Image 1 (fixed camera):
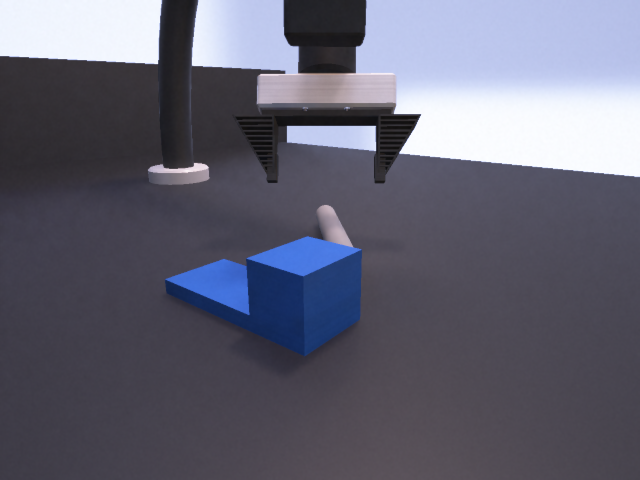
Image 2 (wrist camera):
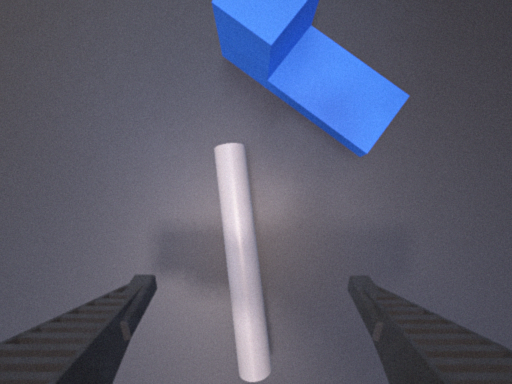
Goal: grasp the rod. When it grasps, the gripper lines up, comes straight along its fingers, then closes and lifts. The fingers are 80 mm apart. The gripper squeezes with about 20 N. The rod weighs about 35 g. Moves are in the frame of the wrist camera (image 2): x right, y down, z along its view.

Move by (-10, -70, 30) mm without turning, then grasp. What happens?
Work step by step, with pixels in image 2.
Open fingertips: (162, 132) and (308, 134)
Their height above the table: 29 mm
Way in: clear.
Between the pads: nothing. They close 20 mm to the side of it.
Answer: The fingers miss it, and close on air.

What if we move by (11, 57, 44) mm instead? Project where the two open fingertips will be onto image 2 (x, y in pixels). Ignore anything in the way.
(206, 348) and (338, 348)

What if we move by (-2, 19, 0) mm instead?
(151, 328) and (342, 328)

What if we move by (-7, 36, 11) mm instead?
(152, 349) and (323, 350)

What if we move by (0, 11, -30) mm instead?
(111, 361) and (389, 362)

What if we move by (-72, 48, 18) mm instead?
(26, 365) and (189, 365)

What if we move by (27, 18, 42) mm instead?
(232, 284) and (364, 284)
